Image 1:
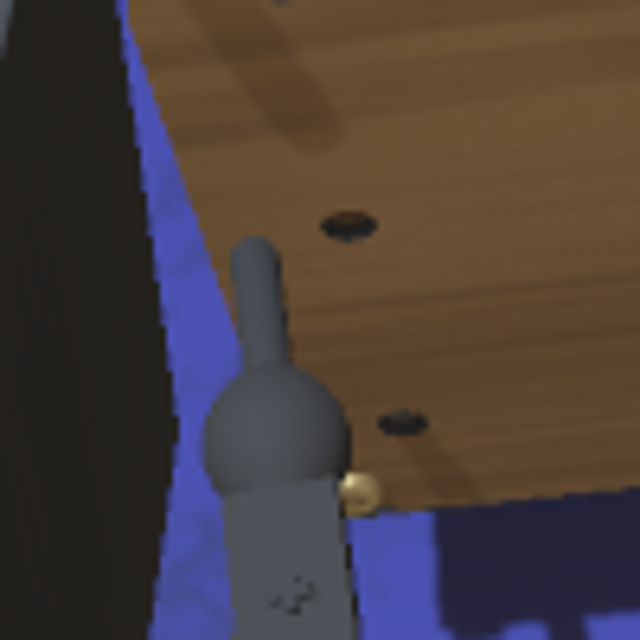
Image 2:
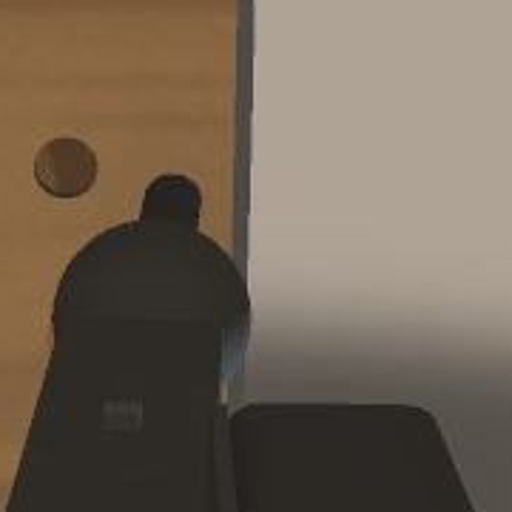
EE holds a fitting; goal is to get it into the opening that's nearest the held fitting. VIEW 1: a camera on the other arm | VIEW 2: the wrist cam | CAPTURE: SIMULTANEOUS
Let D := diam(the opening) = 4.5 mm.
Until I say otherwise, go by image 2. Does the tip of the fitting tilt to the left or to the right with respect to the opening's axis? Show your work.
Tip at [173, 195]
30 mm back along its center line: [137, 398]
If it were straight, that would be at [192, 325]
The difference has a component of 54.1 px to the left
At about 19.57 px/mm, that's 54.1 / 19.57 = 2.8 mm
Its back end leans asin(2.8 / 30) = 5° that way, so its tip points to the right
Answer: Right
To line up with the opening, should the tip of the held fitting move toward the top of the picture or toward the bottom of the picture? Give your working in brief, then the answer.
Tip at [173, 195], opening at [65, 168]
Gap along the axis ≈ 2.3 mm
Pushed straight in, it lands at [172, 188]
Its miss has a component of 20.9 px toward the bottom of the picture
Scale that way ≈ 13.59 px/mm
Offset = 20.9 / 13.59 = 1.5 mm
Answer: Up
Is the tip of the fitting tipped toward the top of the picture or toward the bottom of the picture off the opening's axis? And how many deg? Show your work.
Tip at [173, 195]
30 mm back along its center line: [137, 398]
If it were straight, that would be at [192, 325]
The difference has a component of 75.9 px toward the bottom of the picture
At about 18.22 px/mm, that's 75.9 / 18.22 = 4.2 mm
Its back end leans asin(4.2 / 30) = 8° that way, so its tip points toward the top of the picture
Answer: Up, 8 deg
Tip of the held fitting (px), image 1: [253, 249]
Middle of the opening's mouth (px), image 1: [348, 226]
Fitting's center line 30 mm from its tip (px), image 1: [289, 549]
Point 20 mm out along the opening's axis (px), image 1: [358, 442]
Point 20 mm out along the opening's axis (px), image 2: [53, 237]
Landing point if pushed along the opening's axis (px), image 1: [252, 225]
